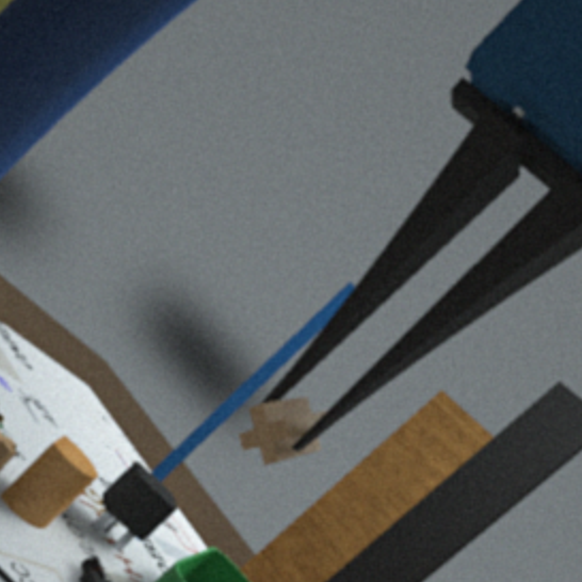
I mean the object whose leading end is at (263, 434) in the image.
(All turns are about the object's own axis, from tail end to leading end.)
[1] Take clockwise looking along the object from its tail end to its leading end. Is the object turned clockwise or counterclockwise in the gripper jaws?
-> counterclockwise
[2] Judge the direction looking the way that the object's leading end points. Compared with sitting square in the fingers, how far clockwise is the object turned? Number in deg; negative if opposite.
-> -30
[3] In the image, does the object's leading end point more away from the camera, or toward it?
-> toward
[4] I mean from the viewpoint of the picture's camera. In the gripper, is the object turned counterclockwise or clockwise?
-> clockwise
